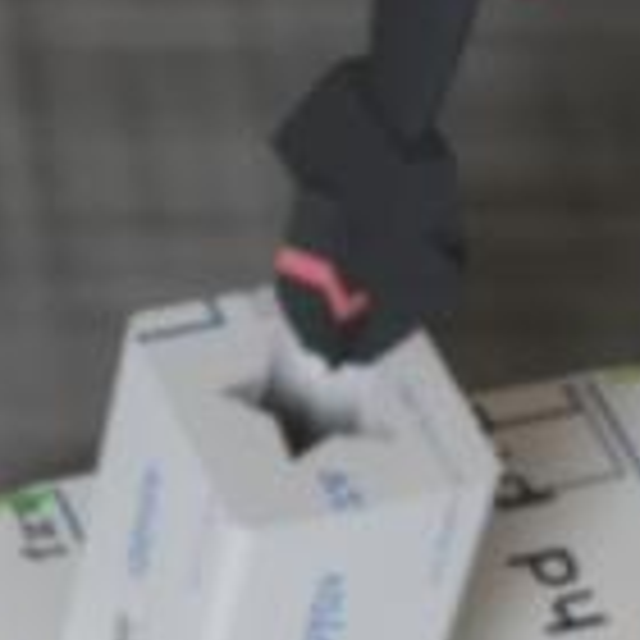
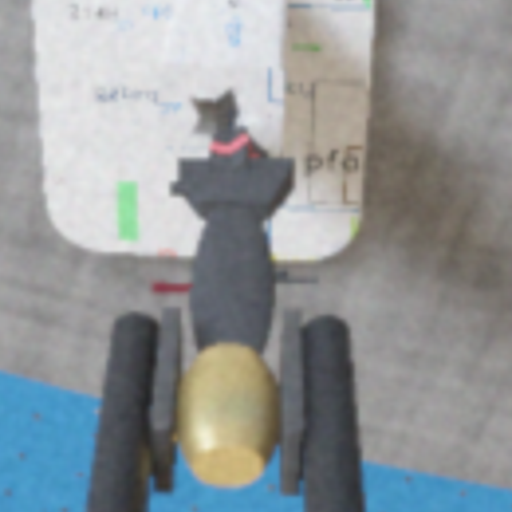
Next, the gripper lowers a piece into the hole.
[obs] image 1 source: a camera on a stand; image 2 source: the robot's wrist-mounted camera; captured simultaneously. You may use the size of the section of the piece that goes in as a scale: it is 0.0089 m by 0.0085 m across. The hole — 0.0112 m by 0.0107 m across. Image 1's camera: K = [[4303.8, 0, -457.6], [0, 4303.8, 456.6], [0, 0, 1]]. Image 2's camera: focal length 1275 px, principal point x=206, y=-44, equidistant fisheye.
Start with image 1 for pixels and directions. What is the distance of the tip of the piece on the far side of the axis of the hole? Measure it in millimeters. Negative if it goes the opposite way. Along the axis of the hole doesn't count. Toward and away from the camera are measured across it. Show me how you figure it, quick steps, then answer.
Image 1: tip at x=337, y=352, hole at x=313, y=396
Image 2: tip at x=236, y=135, hole at x=220, y=117
Let g be the gap along the axis, d the offset away from image 1's camera, and s the offset to the right in image 1
s ≈ 0.7 mm
In image 1 it looks 3.0 mm out along the axis: 0.69 g + 0.72 d = 3.0
In image 2 it looks 2.7 mm across the axis (right is positive): 0.88 d - 0.47 s = 2.7
Solving: g = 0.8 mm, d = 3.4 mm
Answer: 3.4
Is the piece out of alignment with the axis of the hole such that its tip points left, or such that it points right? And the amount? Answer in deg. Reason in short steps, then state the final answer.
Tip at x=337, y=352
20 mm back along its center line: x=394, y=109
If it were straight, that would be at x=400, y=118
The difference has a component of 7.7 px left
At about 17.46 px/mm, that's 7.7 / 17.46 = 0.4 mm
Its back end leans asin(0.4 / 20) = 1° that way, so its tip points right
Answer: 1 degree right
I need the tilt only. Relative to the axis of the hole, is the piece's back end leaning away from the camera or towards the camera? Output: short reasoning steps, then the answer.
If it were straight, the piece would be seen about 44° from end-on
It's seen about 47° from end-on
Its back end leans 47 - 44 = 3° away from the camera, so its tip points towards the camera
Answer: away
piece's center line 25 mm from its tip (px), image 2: x=234, y=232
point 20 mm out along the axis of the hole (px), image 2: x=210, y=191
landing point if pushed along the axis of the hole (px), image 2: x=237, y=133
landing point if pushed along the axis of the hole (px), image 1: x=335, y=359
